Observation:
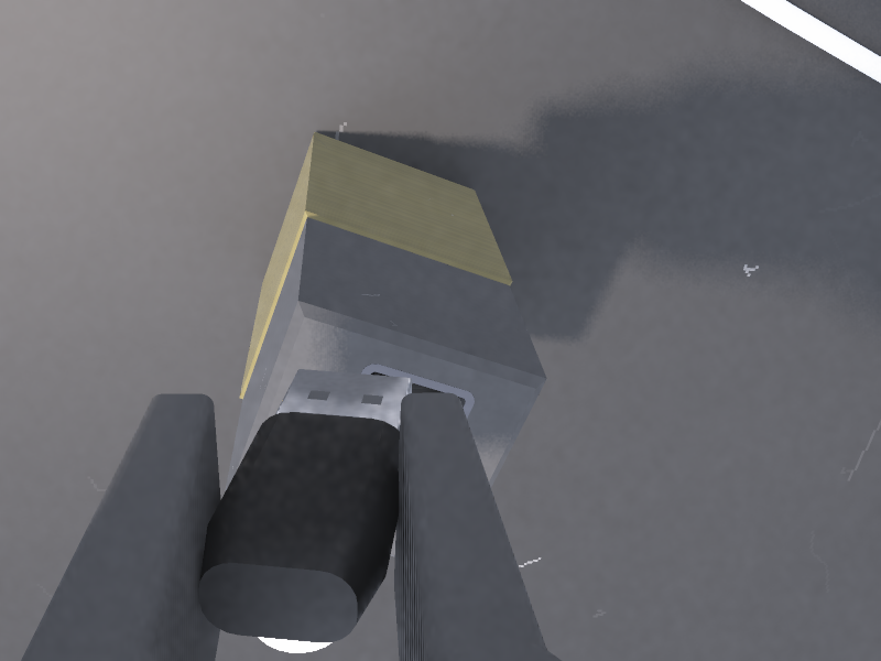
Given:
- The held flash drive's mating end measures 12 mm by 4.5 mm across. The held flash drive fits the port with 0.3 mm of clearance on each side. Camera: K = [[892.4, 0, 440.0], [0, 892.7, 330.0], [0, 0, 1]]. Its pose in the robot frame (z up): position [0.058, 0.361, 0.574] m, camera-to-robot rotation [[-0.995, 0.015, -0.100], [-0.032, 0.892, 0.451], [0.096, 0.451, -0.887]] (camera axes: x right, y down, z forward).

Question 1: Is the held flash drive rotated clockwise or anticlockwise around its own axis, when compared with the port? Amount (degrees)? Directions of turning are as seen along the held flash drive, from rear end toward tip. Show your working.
Across its tip, its midline runs from (298, 387) to (411, 396)
Matched to the port, that would run from (301, 370) to (407, 412)
So it's rolled about 19° anticlockwise
Answer: 19° anticlockwise
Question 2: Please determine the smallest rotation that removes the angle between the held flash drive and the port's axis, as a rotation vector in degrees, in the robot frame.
[-4, -10, 0]
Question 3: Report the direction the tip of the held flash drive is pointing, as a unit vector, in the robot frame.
[-0.17, 0.06, -0.98]
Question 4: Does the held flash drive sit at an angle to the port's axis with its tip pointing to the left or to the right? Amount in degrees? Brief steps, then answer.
Tip at (354, 391)
30 mm back along its center line: (288, 575)
If it were straight, that would be at (359, 596)
The difference has a component of 68.4 px to the left
At about 13.56 px/mm, that's 68.4 / 13.56 = 5.0 mm
Its rear end leans asin(5.0 / 30) = 10° that way, so its tip points to the right
Answer: 10° right
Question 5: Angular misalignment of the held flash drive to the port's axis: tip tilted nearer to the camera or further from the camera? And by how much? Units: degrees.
4° further
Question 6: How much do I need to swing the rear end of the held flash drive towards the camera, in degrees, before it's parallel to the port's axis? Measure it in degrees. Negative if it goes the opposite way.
-4
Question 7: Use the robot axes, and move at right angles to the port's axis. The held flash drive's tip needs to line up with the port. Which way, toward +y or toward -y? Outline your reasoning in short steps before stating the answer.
Move to the right ≈ 6.4 mm, along [-1.00, -0.07, 0.00]
Move further from the camera ≈ 10.1 mm, along [-0.07, 1.00, 0.00]
y: 6.4 × -0.07 + 10.1 × 1.0 = 9.7 mm
Answer: +y
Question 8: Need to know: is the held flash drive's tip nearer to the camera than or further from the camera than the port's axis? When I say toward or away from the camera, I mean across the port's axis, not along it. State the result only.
nearer
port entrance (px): (412, 401)
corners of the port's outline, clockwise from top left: (372, 370), (466, 399), (451, 431), (358, 404)
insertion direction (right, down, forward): [-0.10, -0.45, 0.89]
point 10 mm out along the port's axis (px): (418, 447)
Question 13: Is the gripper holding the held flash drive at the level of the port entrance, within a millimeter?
no
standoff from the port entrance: 13.4 mm
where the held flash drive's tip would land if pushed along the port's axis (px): (353, 333)
